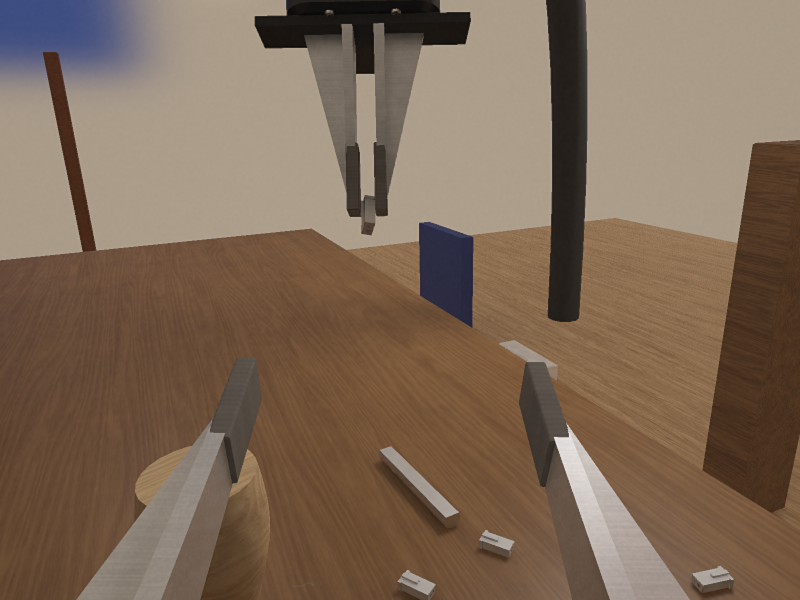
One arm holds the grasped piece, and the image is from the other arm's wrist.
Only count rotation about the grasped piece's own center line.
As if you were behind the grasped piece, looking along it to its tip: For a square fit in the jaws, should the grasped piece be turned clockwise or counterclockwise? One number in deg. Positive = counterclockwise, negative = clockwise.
-15
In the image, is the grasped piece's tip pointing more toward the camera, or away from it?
Toward
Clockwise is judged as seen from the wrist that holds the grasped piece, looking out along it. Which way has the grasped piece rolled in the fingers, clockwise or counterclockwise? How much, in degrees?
Counterclockwise, 15 degrees
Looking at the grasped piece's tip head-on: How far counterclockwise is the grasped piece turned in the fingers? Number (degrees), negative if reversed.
-15
